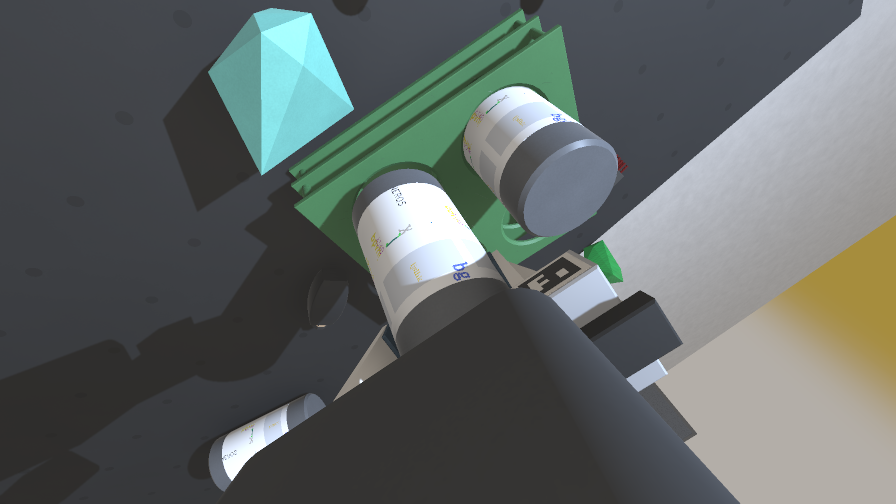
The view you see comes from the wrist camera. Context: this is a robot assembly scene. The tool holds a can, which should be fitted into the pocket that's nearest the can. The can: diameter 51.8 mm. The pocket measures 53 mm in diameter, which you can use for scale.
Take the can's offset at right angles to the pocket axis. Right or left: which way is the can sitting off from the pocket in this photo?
left
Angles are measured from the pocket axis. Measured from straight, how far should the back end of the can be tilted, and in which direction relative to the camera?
3°, toward the camera
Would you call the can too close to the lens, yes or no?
Yes
